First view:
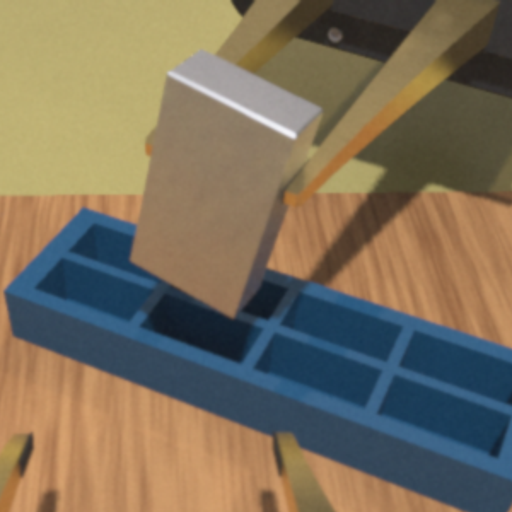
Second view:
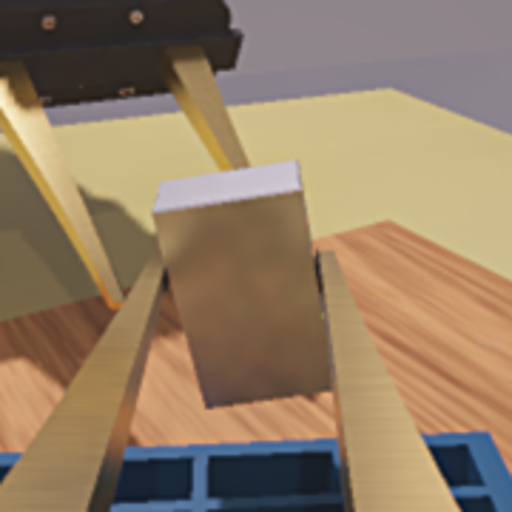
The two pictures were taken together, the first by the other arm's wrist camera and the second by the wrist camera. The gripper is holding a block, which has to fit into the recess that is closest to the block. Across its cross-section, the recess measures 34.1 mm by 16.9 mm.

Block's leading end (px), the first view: (194, 275)
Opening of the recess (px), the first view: (201, 327)
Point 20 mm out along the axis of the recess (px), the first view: (203, 277)
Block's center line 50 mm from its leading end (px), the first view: (239, 114)
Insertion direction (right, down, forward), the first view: [-0.02, 0.64, 0.77]
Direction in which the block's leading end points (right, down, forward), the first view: [-0.21, 0.62, 0.76]
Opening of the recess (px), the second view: (271, 473)
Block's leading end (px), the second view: (270, 381)
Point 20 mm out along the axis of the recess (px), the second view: (271, 410)
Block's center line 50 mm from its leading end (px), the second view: (232, 209)
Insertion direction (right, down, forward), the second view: [0.00, 0.92, 0.39]
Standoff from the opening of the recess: 24.8 mm
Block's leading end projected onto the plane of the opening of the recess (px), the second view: (270, 460)
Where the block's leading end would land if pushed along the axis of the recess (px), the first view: (193, 339)
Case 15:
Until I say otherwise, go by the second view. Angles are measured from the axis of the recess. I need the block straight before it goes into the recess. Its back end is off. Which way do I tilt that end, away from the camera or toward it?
Away from the camera.
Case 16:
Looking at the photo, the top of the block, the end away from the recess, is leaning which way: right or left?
left
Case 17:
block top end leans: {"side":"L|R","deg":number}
{"side":"L","deg":10}
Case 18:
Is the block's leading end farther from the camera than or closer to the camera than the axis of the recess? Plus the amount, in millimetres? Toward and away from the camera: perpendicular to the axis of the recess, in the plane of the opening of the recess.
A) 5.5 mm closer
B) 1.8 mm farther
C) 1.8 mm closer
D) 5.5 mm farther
D
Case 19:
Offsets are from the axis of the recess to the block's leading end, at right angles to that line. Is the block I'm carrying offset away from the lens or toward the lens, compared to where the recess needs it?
It's offset away from the lens.
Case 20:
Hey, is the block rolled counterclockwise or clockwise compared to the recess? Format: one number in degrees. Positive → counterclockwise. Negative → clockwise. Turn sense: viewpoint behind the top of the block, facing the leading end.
-4
